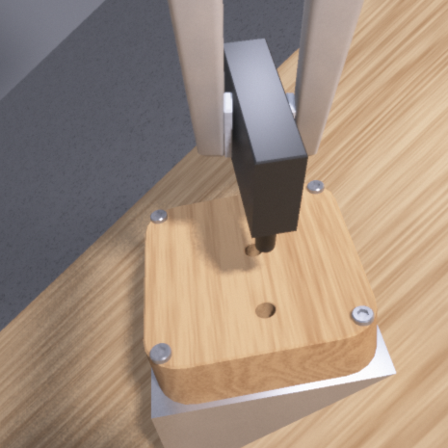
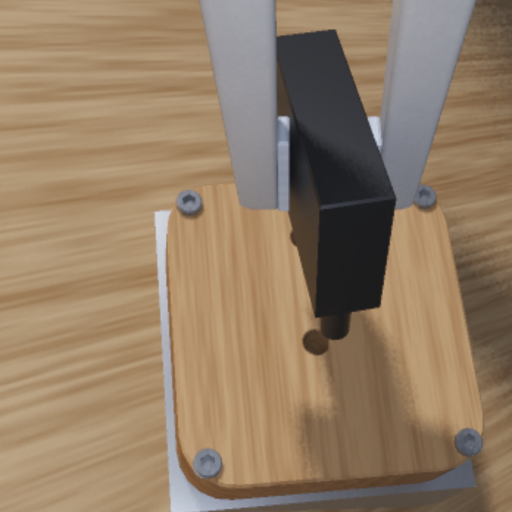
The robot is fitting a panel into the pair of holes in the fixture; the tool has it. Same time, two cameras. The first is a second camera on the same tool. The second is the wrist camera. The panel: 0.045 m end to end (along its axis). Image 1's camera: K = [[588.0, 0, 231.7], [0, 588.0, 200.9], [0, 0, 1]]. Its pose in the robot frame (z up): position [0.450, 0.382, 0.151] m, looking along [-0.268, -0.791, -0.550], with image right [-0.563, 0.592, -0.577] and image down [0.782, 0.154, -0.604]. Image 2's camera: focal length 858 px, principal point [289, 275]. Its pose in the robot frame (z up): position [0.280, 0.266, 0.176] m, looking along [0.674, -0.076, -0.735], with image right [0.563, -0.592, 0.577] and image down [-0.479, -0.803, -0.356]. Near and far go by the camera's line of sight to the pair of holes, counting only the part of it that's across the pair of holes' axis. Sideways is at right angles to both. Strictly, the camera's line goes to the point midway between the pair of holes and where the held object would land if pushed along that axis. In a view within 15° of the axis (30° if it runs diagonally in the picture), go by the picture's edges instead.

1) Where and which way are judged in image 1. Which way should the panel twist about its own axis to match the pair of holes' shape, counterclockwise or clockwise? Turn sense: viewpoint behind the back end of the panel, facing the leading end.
clockwise

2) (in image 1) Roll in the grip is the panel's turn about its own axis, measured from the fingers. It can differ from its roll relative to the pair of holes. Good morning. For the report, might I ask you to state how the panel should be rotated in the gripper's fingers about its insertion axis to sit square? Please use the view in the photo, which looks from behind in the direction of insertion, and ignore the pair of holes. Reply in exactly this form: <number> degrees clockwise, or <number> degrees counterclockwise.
11 degrees clockwise

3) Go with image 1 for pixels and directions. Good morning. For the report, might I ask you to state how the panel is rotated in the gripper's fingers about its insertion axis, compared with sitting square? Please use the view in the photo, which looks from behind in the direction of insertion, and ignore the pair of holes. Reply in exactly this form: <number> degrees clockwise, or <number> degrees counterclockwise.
11 degrees counterclockwise

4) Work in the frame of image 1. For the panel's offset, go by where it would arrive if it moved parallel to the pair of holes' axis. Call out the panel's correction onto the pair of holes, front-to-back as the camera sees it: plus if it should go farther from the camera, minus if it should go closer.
-6 mm

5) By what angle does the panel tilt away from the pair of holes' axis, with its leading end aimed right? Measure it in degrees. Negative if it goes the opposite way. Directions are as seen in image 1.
-7

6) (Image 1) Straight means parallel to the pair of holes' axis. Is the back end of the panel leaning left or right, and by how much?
Right, 7°

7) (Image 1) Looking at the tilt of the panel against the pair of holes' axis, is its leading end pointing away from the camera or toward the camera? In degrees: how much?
away, 15 deg

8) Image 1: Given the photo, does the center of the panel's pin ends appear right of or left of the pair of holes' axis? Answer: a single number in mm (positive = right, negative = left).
+2

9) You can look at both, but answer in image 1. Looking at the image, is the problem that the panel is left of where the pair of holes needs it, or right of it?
It's right of it.

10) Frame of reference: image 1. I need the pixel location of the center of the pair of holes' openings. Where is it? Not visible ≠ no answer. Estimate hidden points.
[259, 277]

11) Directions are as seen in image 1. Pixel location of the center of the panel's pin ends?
[255, 208]

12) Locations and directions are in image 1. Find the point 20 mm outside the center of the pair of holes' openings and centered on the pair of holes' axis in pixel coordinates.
[250, 230]

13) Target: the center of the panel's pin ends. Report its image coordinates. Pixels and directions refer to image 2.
[320, 276]

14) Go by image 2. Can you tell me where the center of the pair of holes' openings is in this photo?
[309, 288]

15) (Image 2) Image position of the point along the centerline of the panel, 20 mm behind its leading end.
[323, 212]

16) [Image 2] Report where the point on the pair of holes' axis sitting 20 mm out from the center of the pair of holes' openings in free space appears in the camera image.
[326, 253]

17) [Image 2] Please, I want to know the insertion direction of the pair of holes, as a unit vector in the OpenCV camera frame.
[-0.15, 0.38, 0.91]

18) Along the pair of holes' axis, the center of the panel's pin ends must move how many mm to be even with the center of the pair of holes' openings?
23 mm

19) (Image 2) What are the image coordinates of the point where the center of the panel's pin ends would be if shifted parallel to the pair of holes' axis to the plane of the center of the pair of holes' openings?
[301, 313]

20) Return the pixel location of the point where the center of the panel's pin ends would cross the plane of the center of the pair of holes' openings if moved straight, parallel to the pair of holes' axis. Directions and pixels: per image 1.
[264, 262]
